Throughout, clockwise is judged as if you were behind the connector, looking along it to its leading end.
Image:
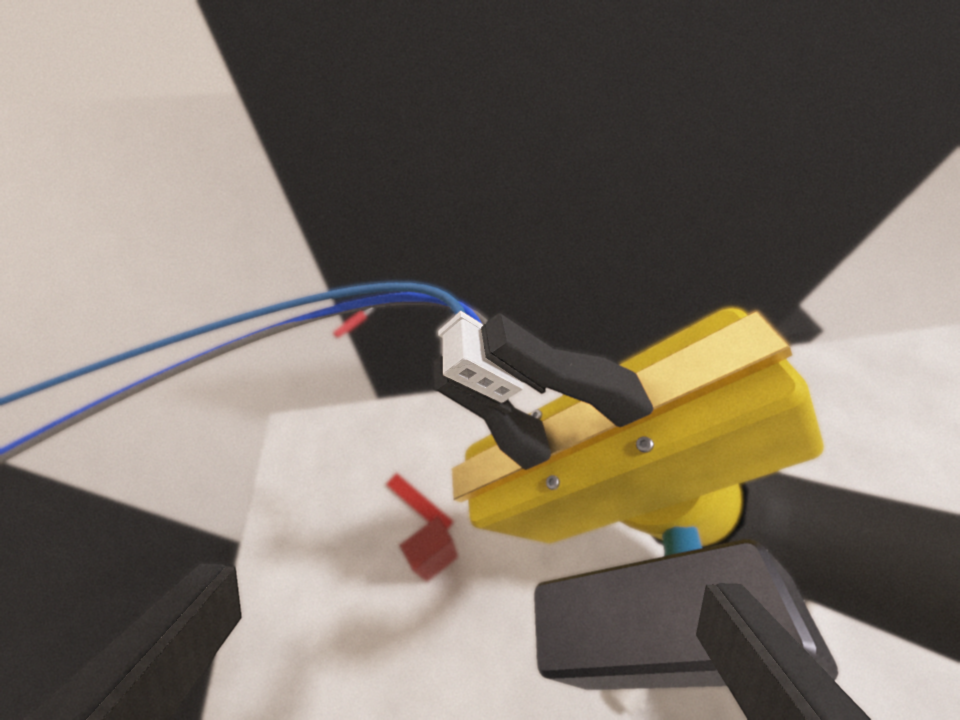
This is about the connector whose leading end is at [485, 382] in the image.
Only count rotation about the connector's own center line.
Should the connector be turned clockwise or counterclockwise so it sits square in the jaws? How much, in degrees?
Counterclockwise, 4.6°
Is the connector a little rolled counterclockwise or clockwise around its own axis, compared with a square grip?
Clockwise
